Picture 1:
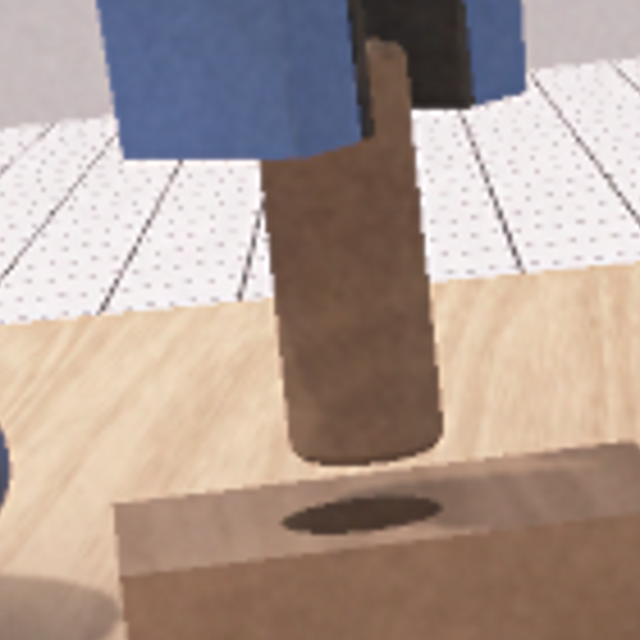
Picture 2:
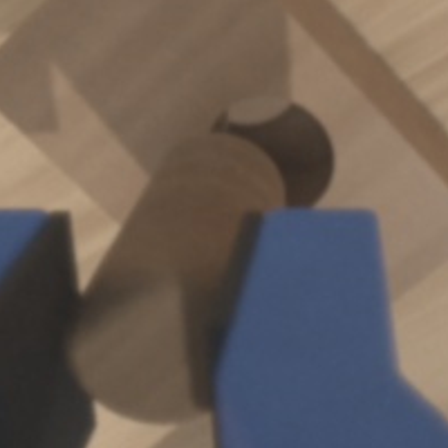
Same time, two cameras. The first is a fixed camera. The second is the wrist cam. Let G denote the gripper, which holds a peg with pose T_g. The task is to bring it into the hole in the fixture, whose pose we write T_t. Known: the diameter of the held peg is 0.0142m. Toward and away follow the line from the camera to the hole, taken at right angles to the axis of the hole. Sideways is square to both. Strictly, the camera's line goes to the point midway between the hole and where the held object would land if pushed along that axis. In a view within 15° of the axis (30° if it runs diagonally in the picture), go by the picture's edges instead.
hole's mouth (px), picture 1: [362, 514]
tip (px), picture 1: [368, 449]
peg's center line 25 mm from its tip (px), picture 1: [339, 180]
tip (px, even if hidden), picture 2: [220, 193]
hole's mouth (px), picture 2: [269, 159]
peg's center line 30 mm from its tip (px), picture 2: [168, 315]
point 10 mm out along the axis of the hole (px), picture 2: [256, 193]
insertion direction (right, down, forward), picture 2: [0.03, -0.44, 0.90]
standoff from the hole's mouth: 4.9 mm
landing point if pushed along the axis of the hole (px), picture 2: [227, 177]
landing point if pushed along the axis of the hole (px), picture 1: [373, 501]
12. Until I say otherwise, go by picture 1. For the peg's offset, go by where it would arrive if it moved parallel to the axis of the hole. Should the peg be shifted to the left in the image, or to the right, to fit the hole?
It should be shifted to the left.
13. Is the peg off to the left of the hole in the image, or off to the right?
It's off to the right.
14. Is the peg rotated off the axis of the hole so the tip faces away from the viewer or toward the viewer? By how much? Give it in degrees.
away, 2.4 deg
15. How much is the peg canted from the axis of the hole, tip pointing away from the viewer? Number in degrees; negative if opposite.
2.4
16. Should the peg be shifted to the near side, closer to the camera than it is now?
Yes
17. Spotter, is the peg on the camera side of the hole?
No
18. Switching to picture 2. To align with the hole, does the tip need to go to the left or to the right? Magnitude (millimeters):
right, 3.5 mm
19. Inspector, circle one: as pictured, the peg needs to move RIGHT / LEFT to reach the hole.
Right
